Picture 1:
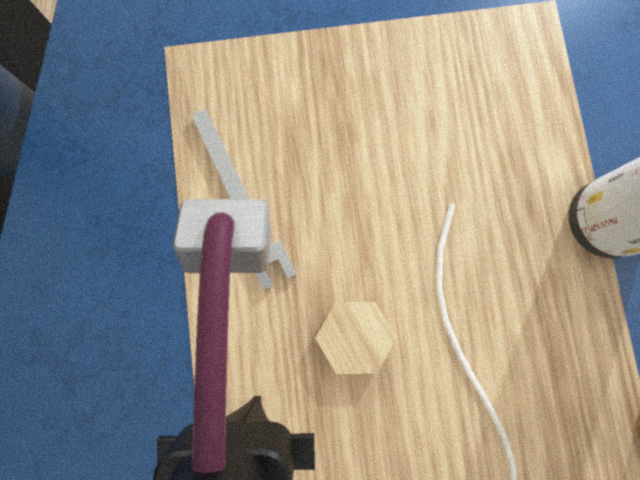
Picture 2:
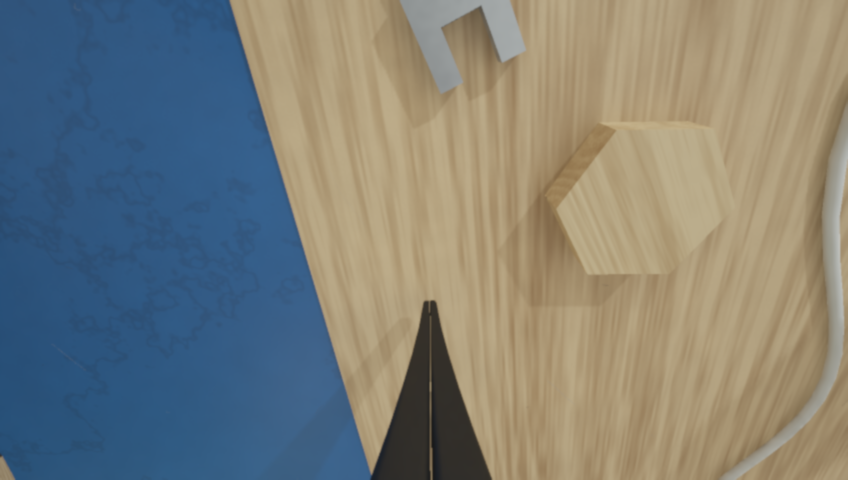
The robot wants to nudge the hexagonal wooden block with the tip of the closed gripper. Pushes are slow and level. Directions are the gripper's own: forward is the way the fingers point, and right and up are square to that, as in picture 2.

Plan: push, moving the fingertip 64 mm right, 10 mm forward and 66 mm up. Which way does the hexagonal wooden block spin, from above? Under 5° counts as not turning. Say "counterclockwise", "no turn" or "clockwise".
clockwise
